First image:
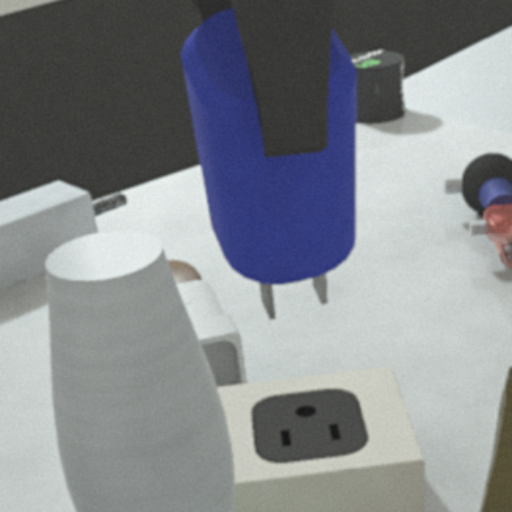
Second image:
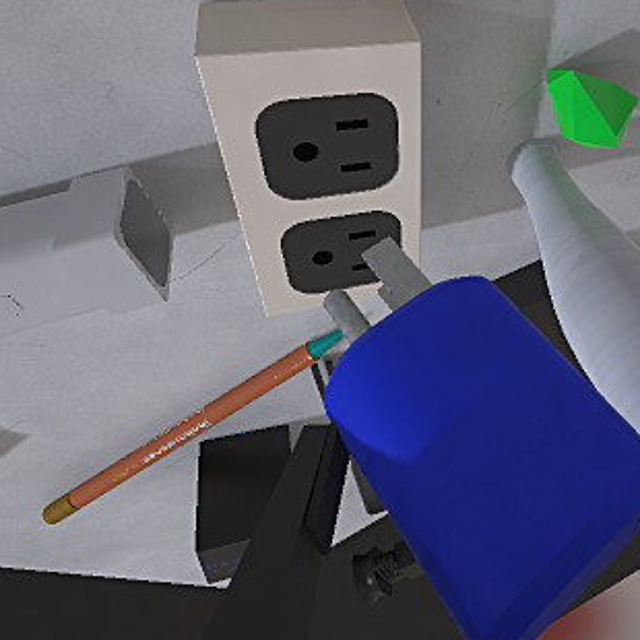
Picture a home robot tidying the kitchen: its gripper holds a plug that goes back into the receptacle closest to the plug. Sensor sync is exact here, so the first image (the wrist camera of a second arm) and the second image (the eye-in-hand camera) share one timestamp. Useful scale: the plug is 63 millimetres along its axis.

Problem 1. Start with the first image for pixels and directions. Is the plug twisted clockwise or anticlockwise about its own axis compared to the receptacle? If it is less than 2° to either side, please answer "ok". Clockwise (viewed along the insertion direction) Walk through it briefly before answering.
Across its leading end, its midline runs from (259, 296) to (315, 279)
Matched to the receptacle, that would run from (257, 291) to (317, 284)
So it's rolled about 12° anticlockwise
So: Anticlockwise
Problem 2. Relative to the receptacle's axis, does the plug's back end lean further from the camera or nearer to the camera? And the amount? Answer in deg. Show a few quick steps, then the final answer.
If it were straight, the plug would be seen about 64° from end-on
It's seen about 43° from end-on
Its back end leans 64 - 43 = 21° nearer to the camera, so its leading end points further from the camera
So: 21° nearer
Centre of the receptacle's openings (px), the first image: (308, 423)
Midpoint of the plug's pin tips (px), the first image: (287, 288)
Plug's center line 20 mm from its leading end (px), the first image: (281, 225)
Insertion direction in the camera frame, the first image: [0.08, 0.82, 0.57]
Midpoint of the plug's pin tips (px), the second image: (360, 279)
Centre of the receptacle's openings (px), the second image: (332, 149)
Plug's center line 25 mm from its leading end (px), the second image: (433, 372)
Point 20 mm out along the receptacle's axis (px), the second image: (342, 204)
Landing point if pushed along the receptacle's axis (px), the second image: (335, 155)
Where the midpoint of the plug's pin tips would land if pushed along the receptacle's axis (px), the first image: (301, 426)
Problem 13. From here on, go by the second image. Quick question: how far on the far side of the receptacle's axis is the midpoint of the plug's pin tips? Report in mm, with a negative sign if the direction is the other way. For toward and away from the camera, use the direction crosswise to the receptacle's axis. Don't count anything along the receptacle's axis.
2.0
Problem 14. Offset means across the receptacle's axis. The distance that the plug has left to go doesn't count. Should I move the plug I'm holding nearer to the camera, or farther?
I should move it nearer.
